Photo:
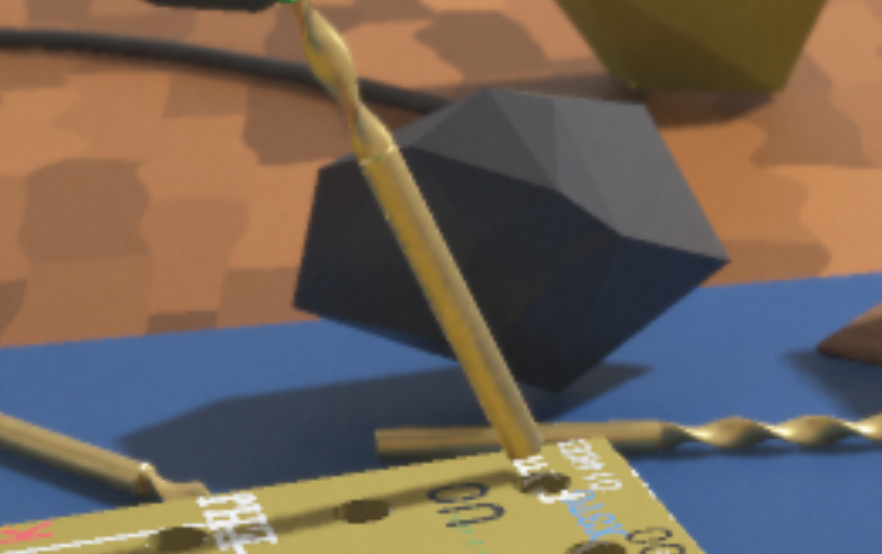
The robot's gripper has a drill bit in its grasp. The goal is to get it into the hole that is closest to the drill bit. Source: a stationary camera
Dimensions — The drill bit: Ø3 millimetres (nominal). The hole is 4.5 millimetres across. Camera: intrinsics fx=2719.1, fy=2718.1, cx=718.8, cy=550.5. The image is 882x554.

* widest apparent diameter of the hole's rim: 60 px
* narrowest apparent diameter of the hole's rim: 23 px

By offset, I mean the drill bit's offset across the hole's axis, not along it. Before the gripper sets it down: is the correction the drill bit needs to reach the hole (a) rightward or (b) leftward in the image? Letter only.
a

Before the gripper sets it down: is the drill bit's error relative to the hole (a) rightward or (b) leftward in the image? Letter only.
b

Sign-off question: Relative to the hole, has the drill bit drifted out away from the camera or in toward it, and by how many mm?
Out away from the camera, 3 mm
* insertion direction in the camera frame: [0.02, 0.91, 0.41]
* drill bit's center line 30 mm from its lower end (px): x=353, y=108
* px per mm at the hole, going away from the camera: 5.1
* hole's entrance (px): x=542, y=483

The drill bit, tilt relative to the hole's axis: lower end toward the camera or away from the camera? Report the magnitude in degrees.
away, 4.2 deg
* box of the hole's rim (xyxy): [512, 471, 571, 495]
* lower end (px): x=527, y=452
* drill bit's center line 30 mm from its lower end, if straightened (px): x=506, y=64
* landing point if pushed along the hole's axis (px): x=528, y=471
